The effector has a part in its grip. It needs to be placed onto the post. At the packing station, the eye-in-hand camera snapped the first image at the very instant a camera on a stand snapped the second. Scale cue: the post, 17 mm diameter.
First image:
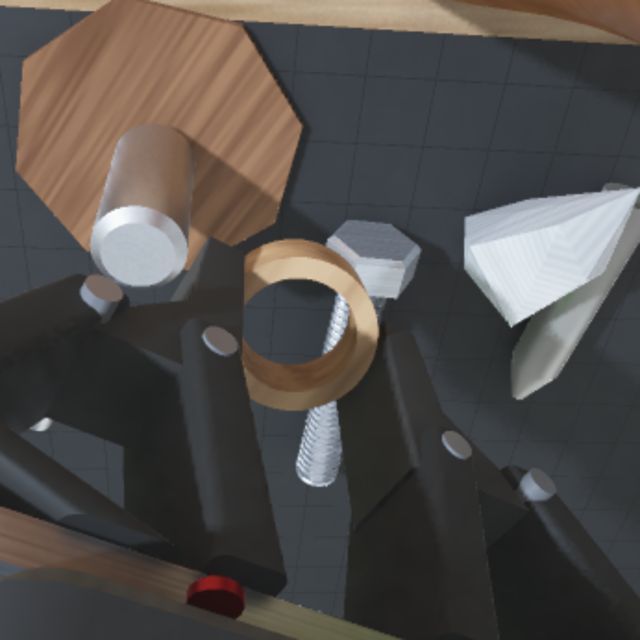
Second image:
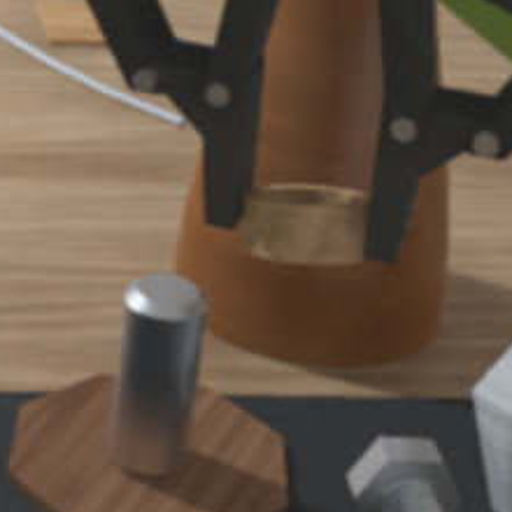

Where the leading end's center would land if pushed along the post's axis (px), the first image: (288, 276)
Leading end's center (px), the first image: (292, 312)
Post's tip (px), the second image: (167, 289)
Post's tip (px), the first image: (138, 255)
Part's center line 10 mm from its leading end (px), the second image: (307, 201)
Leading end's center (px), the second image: (306, 251)
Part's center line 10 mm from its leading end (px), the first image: (295, 333)
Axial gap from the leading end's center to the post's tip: 11.1 mm
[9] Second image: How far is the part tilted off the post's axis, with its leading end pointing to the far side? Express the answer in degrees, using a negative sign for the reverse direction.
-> -15.3
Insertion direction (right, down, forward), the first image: [-0.05, -0.60, 0.80]
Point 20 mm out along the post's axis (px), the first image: (125, 323)
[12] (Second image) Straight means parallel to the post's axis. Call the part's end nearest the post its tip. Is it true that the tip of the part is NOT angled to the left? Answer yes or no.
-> yes
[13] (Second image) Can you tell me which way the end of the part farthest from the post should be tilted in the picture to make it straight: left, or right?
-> Right
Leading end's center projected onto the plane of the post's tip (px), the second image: (299, 300)
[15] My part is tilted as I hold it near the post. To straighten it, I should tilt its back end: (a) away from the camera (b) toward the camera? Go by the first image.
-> a
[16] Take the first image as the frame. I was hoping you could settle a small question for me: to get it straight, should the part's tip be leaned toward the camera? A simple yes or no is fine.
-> Yes
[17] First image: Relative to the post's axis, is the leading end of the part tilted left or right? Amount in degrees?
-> 1.5° right
